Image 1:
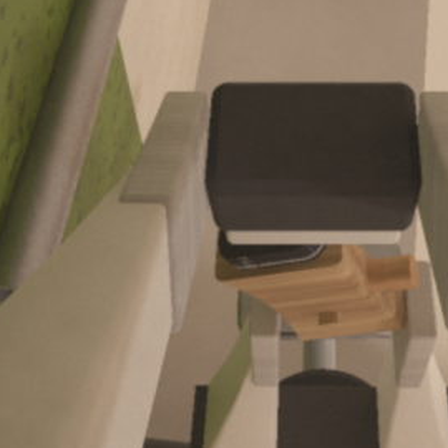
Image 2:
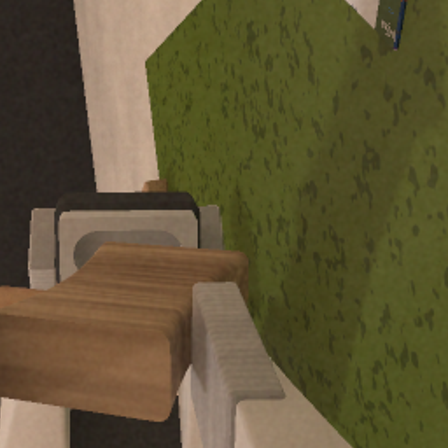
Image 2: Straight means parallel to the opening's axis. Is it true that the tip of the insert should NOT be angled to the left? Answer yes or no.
no
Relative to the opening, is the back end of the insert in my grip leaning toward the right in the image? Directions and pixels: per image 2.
No
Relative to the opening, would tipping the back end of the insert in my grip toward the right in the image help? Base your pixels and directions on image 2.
Yes
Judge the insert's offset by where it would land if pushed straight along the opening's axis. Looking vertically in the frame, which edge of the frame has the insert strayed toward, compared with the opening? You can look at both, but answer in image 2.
The top edge
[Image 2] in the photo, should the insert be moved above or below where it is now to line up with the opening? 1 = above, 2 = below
2
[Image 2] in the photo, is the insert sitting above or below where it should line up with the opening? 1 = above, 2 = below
1
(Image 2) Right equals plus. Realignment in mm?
-10 mm
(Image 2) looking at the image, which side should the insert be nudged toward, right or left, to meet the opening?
left
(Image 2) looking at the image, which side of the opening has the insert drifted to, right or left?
right
